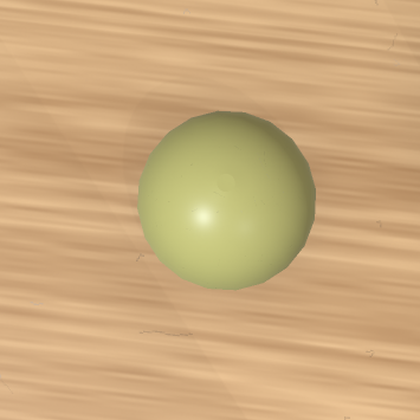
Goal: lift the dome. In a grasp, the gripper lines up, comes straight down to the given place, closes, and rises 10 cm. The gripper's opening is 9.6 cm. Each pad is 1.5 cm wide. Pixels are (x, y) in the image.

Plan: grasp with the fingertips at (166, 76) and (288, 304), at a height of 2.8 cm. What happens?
It slips out of the fingers as they lift.
